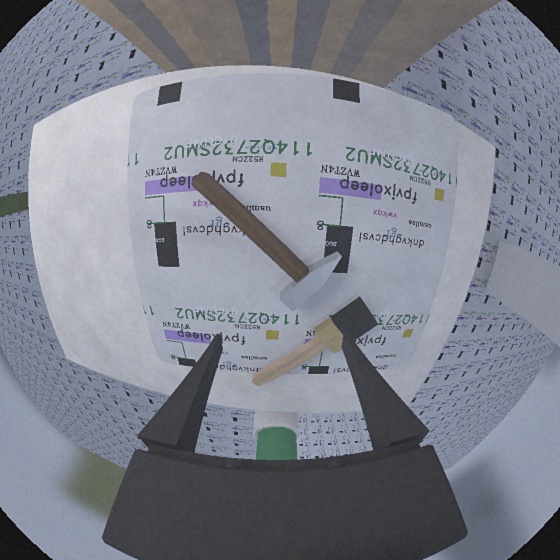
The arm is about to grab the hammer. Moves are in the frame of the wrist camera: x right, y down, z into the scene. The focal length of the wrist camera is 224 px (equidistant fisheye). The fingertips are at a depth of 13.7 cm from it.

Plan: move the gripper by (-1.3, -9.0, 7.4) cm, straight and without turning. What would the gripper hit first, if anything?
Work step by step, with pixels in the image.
Path of the gripper's tip: (282, 341) to (268, 226)
Height above the table: 12.5 cm to 2.2 cm
Nothing is in the way.
Answer: Nothing
